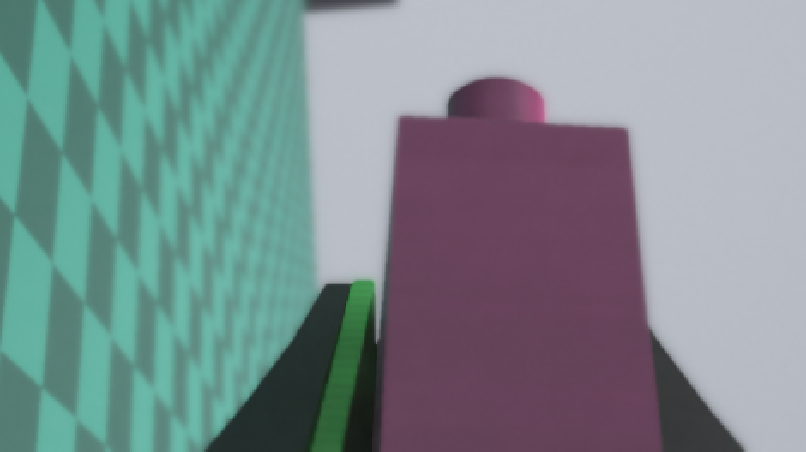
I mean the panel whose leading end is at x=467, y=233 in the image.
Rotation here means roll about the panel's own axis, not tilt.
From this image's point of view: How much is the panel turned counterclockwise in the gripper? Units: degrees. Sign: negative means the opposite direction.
-6
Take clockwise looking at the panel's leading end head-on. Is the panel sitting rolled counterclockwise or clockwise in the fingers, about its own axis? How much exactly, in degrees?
counterclockwise, 6 degrees
